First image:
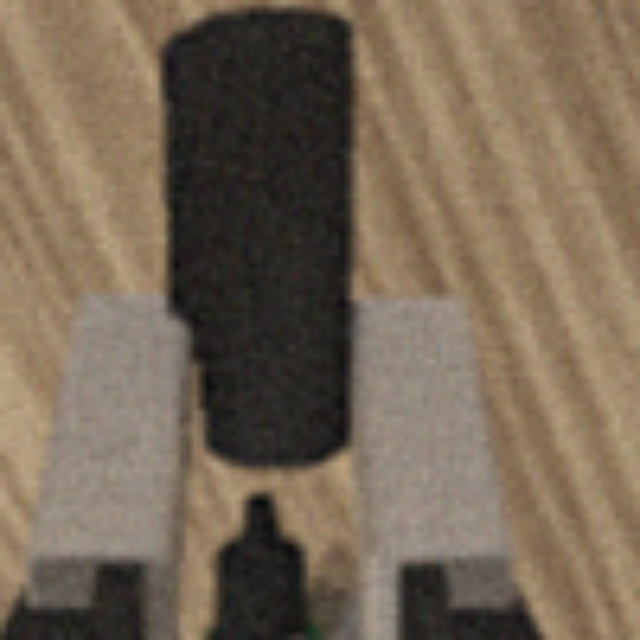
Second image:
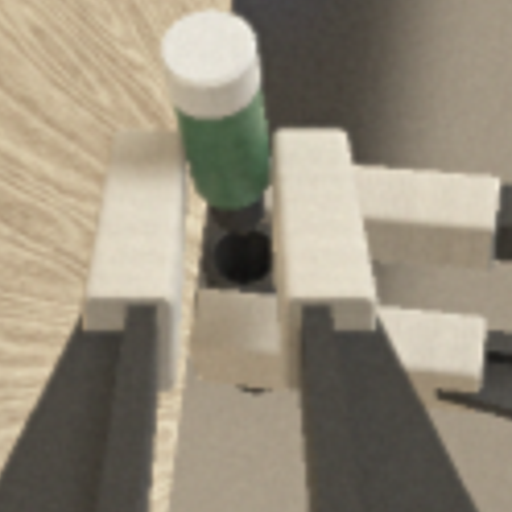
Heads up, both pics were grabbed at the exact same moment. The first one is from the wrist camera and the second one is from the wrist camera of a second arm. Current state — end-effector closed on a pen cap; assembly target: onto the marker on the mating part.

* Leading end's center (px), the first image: [276, 440]
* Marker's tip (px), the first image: [260, 498]
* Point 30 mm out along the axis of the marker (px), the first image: [254, 171]
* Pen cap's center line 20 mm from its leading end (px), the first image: [274, 218]
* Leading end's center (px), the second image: [244, 256]
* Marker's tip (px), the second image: [242, 228]
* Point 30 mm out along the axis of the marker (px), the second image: [261, 320]
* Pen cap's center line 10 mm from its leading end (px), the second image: [248, 287]
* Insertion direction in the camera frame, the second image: [-0.11, -0.53, -0.84]
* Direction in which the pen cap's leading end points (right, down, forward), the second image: [-0.08, -0.53, -0.84]
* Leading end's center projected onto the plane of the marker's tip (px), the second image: [240, 236]
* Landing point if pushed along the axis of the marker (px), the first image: [277, 498]
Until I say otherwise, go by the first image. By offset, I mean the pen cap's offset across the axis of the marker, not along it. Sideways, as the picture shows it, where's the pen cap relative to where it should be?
Too far right
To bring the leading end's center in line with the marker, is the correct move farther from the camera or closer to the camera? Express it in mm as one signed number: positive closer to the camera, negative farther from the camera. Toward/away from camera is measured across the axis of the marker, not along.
0
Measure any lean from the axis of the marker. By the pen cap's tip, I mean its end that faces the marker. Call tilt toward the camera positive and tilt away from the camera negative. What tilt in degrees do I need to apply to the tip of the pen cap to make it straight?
-2°
